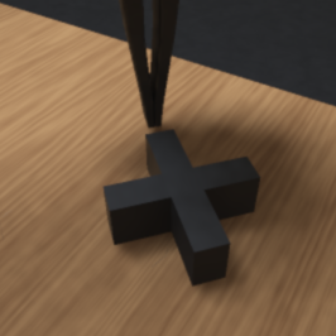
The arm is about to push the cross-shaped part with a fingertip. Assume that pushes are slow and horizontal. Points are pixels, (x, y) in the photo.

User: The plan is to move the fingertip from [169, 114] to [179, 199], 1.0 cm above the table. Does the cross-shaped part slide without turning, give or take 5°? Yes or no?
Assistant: Yes
